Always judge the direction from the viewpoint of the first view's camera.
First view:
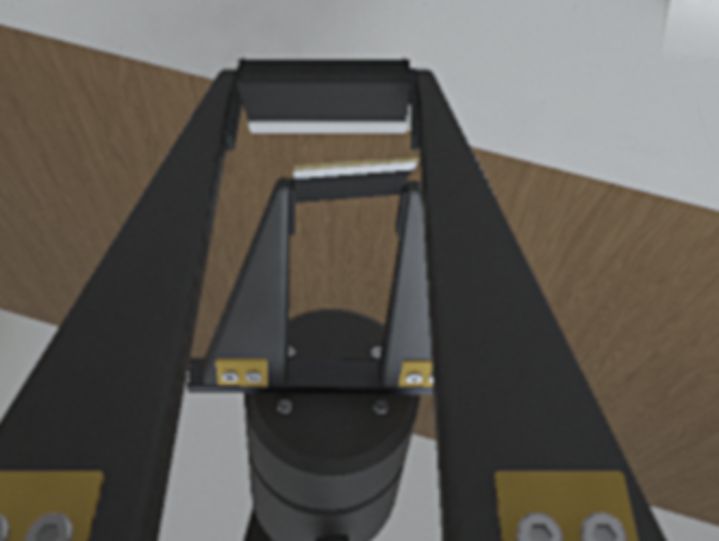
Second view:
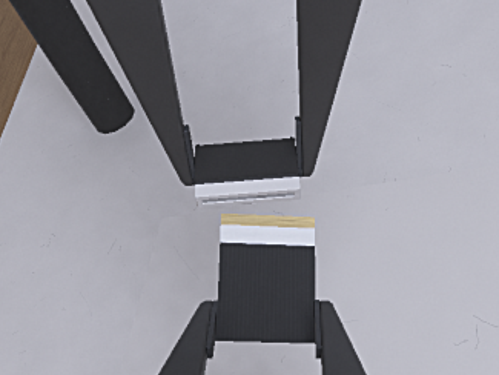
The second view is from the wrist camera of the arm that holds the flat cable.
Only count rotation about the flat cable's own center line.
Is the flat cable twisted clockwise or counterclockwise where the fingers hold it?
Counterclockwise
